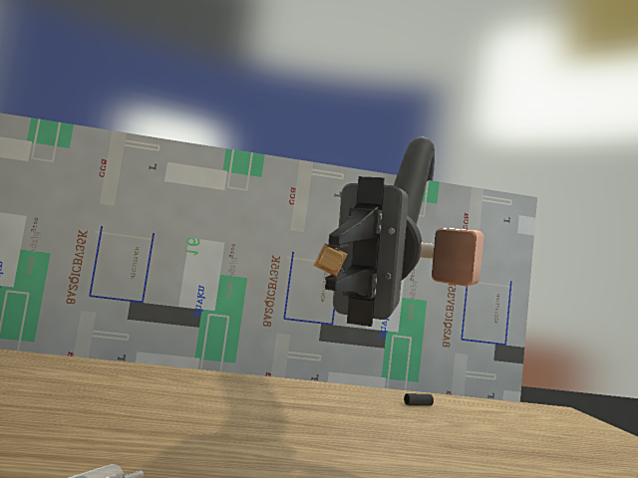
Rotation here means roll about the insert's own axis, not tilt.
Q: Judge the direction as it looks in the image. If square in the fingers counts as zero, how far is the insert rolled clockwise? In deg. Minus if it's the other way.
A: +22
